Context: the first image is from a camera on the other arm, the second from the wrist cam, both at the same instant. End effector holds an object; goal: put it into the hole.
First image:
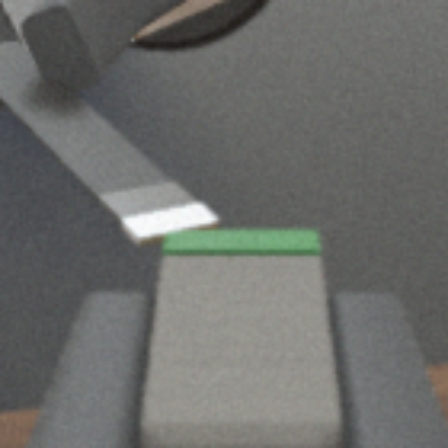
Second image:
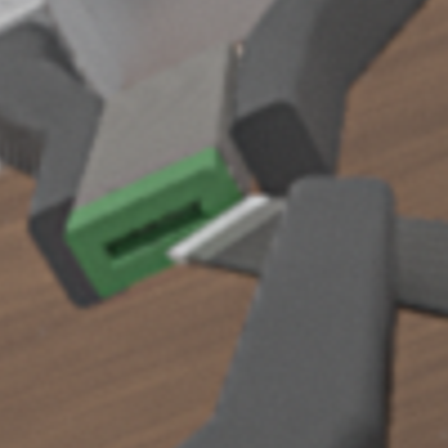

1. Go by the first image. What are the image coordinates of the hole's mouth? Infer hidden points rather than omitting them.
(241, 263)

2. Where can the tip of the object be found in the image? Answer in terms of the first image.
(178, 233)

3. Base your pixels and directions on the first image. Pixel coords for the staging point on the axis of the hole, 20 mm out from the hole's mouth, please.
(241, 190)

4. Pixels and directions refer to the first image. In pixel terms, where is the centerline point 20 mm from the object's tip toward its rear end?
(99, 156)

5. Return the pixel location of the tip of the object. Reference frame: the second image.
(213, 229)

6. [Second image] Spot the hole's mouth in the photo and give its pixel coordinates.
(155, 232)

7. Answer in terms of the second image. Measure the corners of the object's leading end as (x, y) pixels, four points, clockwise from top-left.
(168, 251), (252, 196), (258, 206), (174, 262)

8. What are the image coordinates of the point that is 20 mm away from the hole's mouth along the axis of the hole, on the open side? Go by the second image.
(135, 330)

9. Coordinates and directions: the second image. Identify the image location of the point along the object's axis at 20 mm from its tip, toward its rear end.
(300, 243)

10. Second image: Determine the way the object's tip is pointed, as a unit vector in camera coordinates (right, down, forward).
[-0.45, -0.08, 0.89]

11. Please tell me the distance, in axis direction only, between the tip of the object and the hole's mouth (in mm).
6.8

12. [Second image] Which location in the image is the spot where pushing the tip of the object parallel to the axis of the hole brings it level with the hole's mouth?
(217, 199)

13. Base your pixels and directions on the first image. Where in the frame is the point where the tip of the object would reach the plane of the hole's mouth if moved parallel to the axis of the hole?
(176, 259)

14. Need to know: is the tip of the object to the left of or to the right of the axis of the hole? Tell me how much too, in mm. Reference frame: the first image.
6.3 mm left

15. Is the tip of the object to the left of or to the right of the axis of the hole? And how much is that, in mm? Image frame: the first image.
6.3 mm left

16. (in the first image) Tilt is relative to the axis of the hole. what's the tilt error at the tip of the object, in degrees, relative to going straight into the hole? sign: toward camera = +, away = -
-5°

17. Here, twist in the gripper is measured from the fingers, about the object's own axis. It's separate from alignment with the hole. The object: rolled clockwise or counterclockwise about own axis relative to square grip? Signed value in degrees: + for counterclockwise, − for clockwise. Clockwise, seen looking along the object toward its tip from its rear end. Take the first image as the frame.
31

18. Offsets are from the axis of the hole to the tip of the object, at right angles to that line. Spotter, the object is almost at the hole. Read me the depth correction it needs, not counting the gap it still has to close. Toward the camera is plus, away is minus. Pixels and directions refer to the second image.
-4.1 mm

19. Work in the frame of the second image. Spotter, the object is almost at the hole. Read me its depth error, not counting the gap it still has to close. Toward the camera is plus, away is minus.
+4.1 mm
